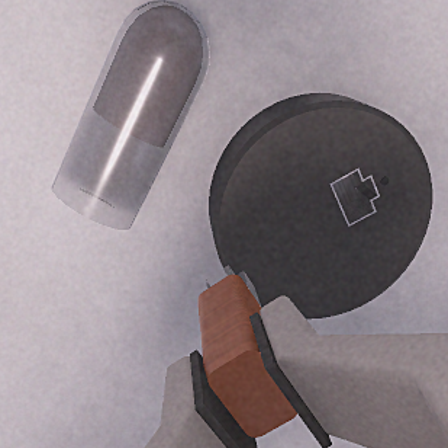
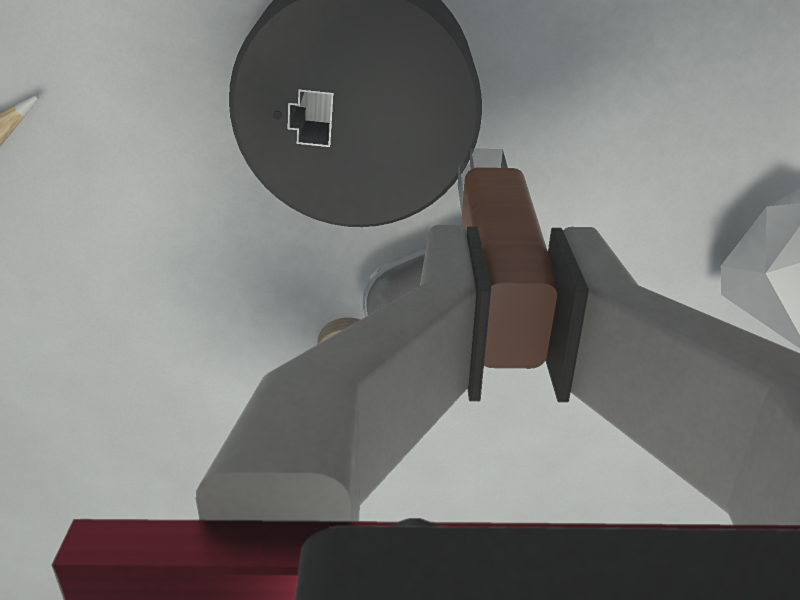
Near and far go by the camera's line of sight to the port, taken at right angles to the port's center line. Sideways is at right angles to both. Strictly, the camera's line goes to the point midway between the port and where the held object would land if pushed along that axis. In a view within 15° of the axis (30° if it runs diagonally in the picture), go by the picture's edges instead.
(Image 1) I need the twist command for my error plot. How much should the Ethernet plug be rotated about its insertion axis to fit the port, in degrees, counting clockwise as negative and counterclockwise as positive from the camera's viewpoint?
-5°
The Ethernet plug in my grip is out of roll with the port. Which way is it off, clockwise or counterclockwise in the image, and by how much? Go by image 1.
Counterclockwise, by 5°.
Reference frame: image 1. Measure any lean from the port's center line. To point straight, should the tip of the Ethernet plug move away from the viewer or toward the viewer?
toward
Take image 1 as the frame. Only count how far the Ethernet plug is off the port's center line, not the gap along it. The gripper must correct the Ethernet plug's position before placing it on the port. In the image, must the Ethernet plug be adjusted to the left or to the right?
To the right
